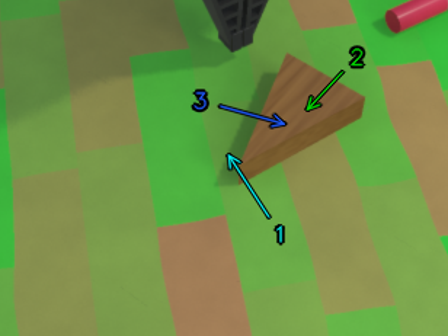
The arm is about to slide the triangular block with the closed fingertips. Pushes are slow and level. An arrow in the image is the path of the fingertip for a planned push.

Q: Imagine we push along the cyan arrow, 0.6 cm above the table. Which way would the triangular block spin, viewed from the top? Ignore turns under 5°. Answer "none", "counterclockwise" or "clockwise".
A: clockwise
